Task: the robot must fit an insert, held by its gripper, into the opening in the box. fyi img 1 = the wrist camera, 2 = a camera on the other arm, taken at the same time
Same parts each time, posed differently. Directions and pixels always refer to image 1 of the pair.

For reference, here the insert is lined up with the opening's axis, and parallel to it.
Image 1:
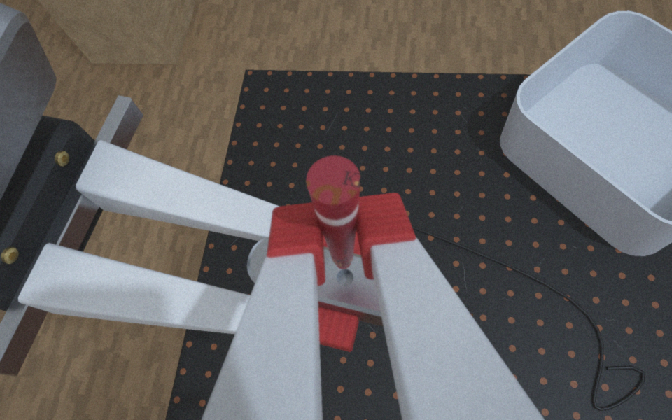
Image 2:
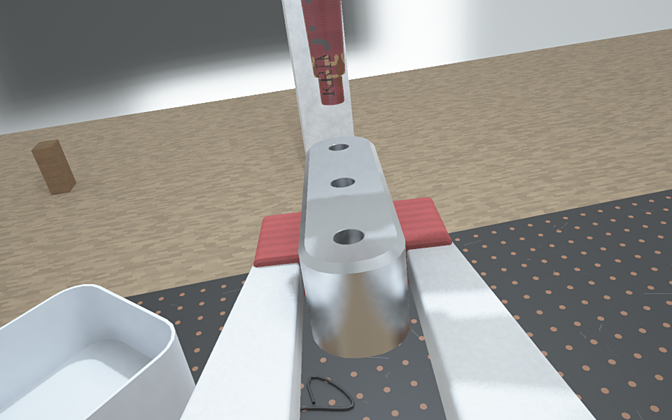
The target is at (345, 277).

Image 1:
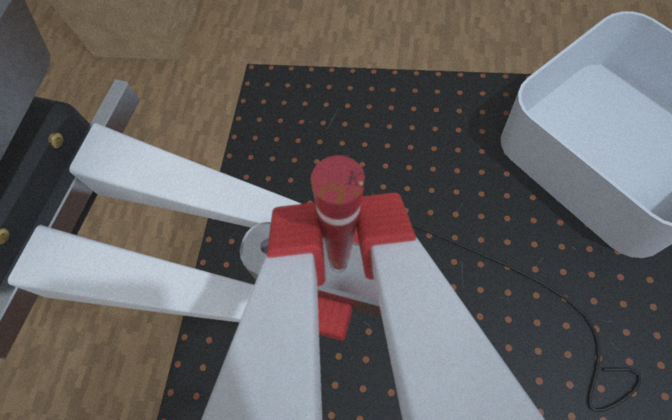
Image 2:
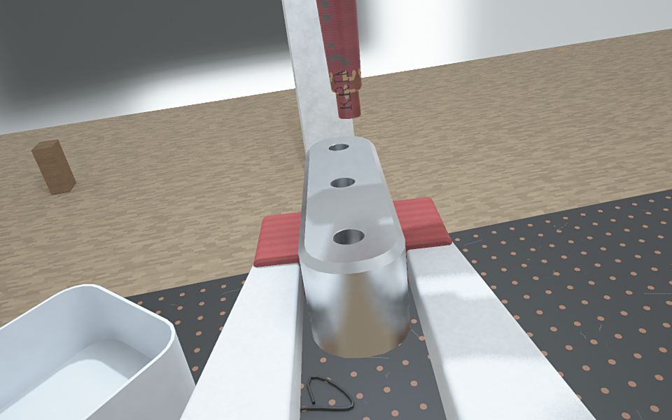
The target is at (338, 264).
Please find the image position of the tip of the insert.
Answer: (338, 262)

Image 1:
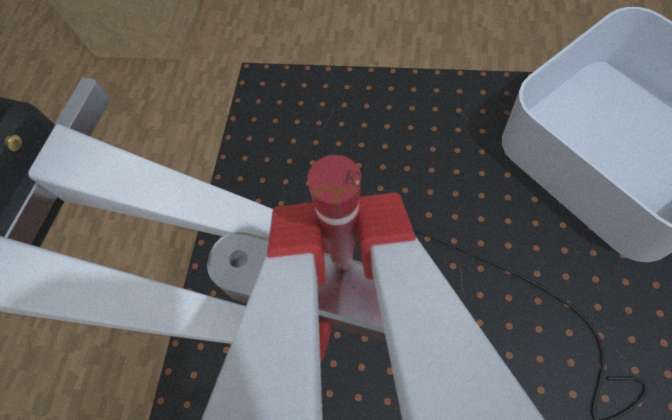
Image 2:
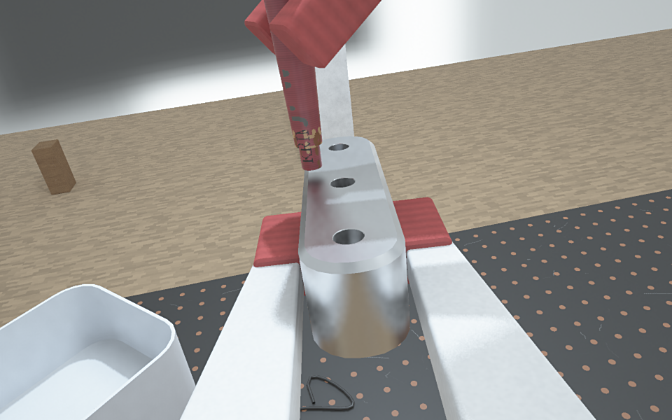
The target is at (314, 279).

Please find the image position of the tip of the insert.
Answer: (342, 262)
